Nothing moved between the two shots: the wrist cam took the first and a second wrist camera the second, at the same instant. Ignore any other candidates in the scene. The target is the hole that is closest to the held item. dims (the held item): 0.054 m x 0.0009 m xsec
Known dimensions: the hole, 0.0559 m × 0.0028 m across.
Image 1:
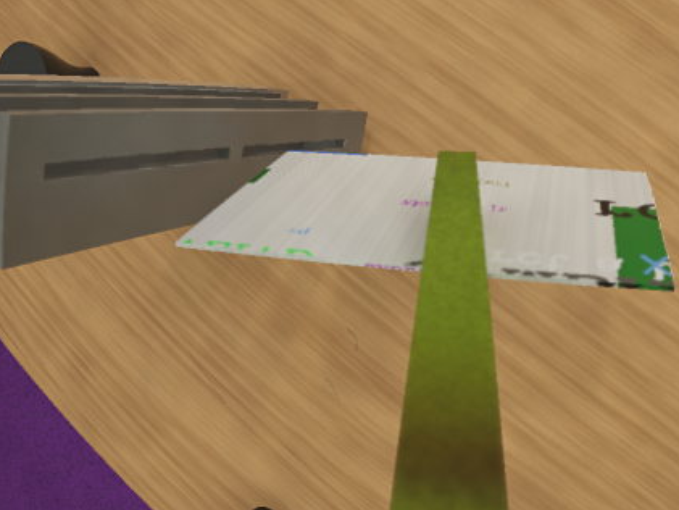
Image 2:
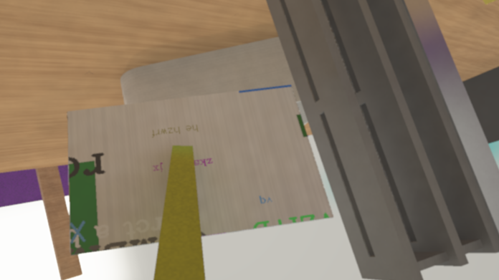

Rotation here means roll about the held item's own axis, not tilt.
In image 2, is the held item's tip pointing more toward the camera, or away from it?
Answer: away

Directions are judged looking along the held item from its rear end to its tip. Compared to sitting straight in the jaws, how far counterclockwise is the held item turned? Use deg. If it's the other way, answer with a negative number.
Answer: -22

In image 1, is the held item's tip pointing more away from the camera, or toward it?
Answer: away
